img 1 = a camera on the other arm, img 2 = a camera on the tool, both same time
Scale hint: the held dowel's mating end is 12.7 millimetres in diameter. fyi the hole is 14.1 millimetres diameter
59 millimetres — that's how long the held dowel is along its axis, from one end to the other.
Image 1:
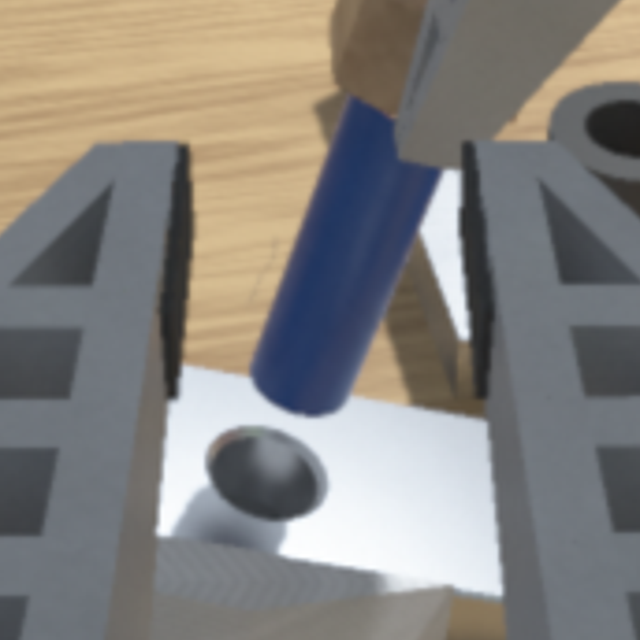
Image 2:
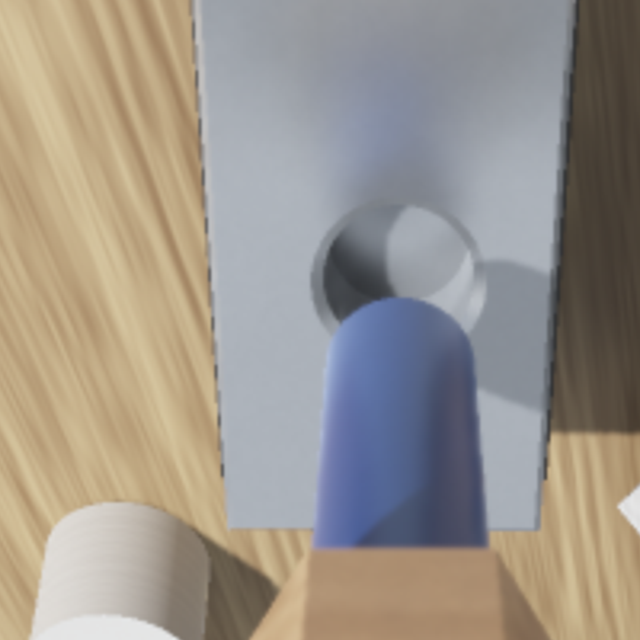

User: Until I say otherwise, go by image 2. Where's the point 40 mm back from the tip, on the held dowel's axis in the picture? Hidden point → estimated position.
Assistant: (401, 624)
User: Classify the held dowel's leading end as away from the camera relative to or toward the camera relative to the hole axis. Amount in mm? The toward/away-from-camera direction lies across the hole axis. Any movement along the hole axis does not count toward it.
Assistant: Away, 1 mm
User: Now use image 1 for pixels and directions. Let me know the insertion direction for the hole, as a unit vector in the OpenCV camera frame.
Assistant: [-0.29, 0.73, 0.62]
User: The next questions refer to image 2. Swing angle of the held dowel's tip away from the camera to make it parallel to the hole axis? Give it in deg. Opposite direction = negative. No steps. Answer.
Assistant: 0
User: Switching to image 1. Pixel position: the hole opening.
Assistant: (267, 472)
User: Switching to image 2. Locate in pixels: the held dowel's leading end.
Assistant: (400, 365)
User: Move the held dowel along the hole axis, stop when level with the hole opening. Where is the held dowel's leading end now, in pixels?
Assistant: (400, 290)
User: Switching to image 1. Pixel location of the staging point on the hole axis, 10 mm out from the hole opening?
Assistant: (288, 418)
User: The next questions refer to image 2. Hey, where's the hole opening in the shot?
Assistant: (398, 284)
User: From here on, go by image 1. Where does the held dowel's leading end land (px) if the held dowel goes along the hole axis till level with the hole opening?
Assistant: (263, 472)
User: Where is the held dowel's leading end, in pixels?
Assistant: (298, 383)
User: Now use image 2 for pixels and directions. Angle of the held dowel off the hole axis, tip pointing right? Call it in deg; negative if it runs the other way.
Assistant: 0
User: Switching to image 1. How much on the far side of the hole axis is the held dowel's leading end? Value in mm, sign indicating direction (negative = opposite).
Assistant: 0
